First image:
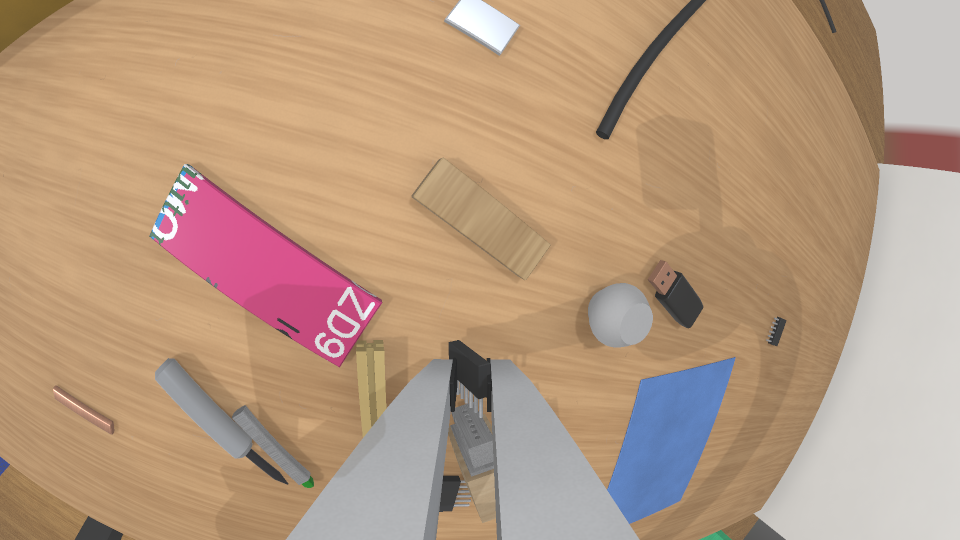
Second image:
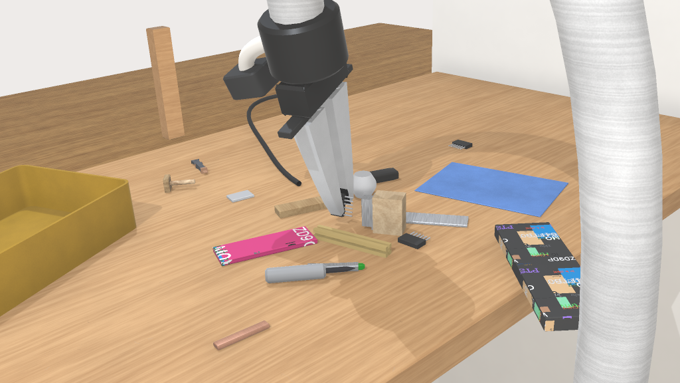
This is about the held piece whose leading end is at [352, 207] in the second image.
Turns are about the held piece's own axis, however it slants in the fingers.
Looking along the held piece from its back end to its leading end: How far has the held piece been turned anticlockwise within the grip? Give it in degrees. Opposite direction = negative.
30
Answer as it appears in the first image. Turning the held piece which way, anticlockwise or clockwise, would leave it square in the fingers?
clockwise
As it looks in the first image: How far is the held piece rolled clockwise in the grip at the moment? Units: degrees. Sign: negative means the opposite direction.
-30
